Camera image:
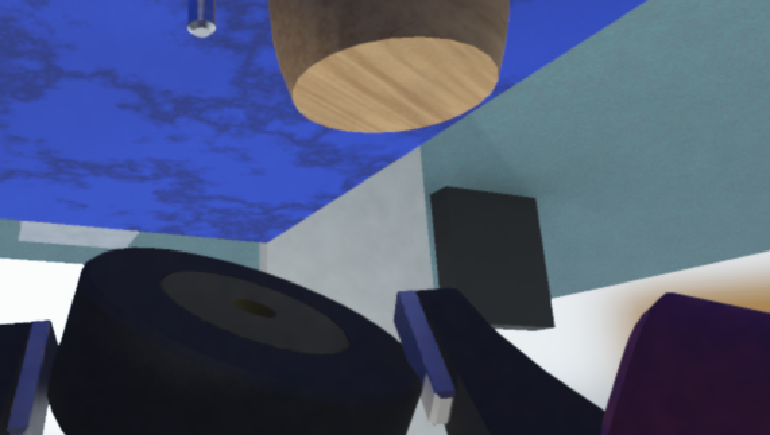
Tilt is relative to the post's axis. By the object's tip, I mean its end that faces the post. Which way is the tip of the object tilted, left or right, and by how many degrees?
Right, 17 degrees

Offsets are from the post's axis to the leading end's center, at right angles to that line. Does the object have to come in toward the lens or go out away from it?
out

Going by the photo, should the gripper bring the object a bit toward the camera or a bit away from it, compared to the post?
A bit away from the camera, 1.2 mm.

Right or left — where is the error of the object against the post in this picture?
Right

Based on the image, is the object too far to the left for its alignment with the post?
No

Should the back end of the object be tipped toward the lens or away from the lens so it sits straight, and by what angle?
Toward the lens, 27°

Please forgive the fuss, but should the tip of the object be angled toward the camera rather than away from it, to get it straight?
No
